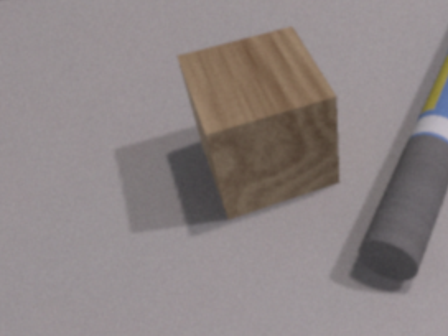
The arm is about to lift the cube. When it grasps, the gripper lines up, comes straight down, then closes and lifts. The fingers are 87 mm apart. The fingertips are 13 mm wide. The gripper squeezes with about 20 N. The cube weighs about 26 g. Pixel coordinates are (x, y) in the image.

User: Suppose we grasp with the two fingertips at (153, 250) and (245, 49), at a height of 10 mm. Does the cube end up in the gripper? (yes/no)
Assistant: no
